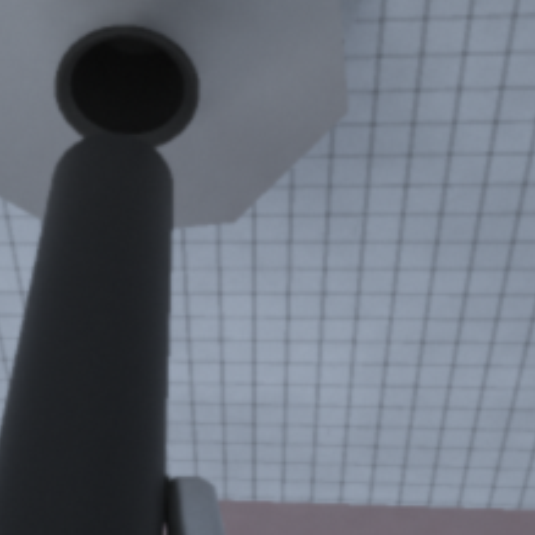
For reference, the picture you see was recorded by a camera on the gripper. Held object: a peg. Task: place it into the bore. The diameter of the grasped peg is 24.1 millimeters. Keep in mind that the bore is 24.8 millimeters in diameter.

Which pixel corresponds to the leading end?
(112, 188)
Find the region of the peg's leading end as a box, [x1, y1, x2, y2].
[51, 132, 173, 241]
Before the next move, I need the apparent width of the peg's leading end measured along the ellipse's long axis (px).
122 px
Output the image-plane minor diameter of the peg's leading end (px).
108 px
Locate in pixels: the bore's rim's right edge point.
(183, 101)
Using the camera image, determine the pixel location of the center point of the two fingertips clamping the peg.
(70, 486)
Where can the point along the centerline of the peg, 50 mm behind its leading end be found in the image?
(95, 334)
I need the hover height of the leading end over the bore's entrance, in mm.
32.0 mm
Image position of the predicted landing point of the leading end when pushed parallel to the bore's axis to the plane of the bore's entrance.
(126, 94)
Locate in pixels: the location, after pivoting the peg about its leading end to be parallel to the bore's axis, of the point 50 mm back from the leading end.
(83, 377)
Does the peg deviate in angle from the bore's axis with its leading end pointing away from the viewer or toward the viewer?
Away
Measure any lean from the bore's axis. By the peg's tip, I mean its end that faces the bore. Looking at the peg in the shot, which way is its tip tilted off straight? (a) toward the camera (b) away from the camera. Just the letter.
b
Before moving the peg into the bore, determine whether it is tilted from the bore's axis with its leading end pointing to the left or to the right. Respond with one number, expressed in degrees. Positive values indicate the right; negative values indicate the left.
-1
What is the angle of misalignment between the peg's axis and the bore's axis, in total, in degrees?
11 degrees
